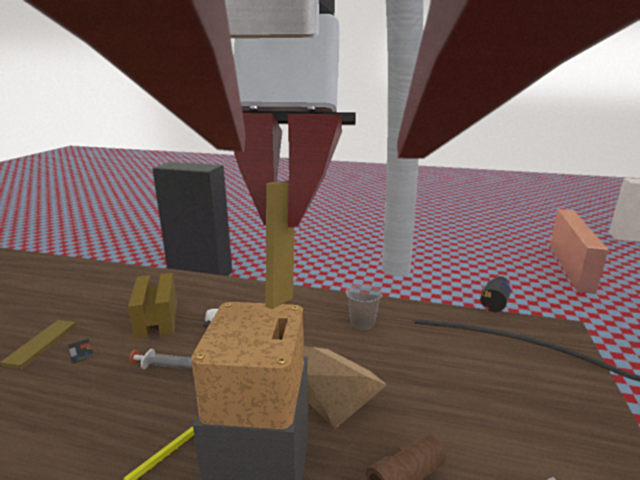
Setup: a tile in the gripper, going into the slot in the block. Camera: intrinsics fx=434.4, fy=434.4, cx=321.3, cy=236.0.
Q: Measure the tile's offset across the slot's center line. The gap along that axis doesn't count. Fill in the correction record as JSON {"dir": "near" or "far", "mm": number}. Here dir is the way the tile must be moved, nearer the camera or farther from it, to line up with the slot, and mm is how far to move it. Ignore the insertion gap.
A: {"dir": "near", "mm": 6.2}
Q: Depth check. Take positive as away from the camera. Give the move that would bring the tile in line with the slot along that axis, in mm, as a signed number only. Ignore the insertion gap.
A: -6.2
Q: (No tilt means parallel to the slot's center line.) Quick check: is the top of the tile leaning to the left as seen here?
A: No.
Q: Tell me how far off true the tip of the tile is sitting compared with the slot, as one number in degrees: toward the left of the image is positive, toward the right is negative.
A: 3°
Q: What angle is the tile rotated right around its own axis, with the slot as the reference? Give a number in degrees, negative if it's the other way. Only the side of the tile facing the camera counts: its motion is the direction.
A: -25
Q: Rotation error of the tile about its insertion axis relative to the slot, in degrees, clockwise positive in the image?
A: +25
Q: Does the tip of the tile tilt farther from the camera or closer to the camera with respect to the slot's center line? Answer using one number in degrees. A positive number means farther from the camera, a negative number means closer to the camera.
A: -9
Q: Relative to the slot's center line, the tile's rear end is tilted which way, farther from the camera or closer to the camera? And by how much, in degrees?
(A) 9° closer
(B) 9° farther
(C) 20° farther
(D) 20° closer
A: B
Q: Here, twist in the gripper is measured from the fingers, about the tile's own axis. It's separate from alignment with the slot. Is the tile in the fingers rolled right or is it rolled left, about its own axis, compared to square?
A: left
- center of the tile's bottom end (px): (279, 302)
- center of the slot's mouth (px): (280, 328)
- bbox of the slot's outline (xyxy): [271, 317, 288, 339]
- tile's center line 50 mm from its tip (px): (280, 225)
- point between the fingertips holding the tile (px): (281, 227)
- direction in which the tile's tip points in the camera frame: [-0.04, 0.97, 0.23]
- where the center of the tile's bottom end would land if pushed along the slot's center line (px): (280, 322)
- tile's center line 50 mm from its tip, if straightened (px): (276, 229)
